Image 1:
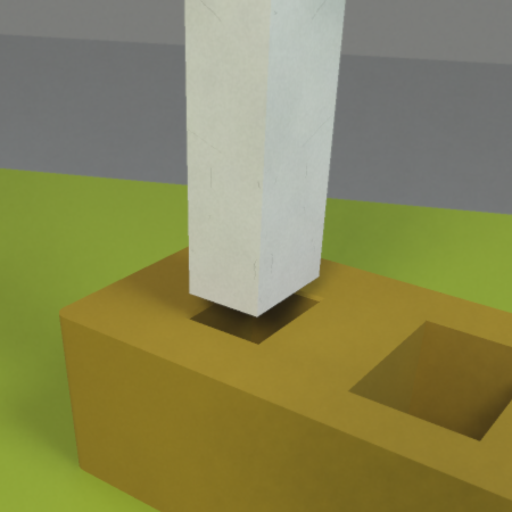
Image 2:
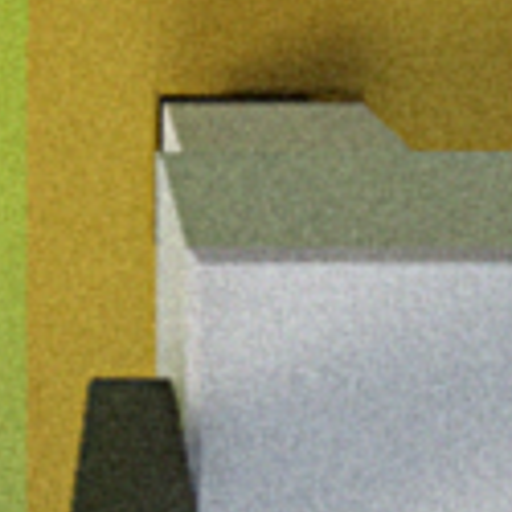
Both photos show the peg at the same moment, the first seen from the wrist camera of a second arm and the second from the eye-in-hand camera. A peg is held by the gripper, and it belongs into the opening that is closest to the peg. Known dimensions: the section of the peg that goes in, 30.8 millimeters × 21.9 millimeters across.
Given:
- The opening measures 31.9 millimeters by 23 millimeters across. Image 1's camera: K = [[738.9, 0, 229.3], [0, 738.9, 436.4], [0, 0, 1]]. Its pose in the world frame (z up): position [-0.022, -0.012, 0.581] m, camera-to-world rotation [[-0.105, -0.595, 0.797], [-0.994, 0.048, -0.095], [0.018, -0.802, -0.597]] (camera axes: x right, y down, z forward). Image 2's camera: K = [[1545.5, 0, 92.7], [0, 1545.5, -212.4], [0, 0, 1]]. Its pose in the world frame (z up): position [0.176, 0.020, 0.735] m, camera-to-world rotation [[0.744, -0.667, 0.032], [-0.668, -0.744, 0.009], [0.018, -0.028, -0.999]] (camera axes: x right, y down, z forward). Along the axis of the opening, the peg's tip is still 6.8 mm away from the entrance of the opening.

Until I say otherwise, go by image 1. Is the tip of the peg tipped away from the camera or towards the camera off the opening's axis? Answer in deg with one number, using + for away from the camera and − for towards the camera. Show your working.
If it were straight, the peg would be seen about 65° from end-on
It's seen about 65° from end-on
Its back end leans 65 - 65 = 0°
Answer: 0
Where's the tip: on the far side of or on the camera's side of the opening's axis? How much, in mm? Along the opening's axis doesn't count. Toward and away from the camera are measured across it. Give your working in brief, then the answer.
Image 1: tip at (255, 284), opening at (255, 307)
Image 2: tip at (263, 175), opening at (259, 166)
Let g be the gap along the axis, d the offset away from image 1's camera, and s the offset to the right in image 1
s ≈ -0.2 mm
In image 1 it looks 6.1 mm out along the axis: 0.89 g + 0.45 d = 6.1
In image 2 it looks -0.1 mm across the axis (right is positive): 1.0 d + 0.05 s = -0.1
Solving: g = 6.9 mm, d = -0.1 mm
Answer: Camera's side, 0.1 mm
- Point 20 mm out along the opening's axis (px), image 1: (258, 238)
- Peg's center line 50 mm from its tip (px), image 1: (264, 87)
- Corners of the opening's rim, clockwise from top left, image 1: (187, 316), (254, 277), (319, 298), (257, 341)
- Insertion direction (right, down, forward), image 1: [-0.02, 0.80, 0.60]
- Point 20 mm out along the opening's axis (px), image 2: (276, 195)
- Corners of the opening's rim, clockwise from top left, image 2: (159, 94), (358, 94), (358, 238), (159, 239)
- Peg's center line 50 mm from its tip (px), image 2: (315, 265)
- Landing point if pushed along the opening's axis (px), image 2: (258, 165)
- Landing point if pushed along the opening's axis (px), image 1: (254, 307)
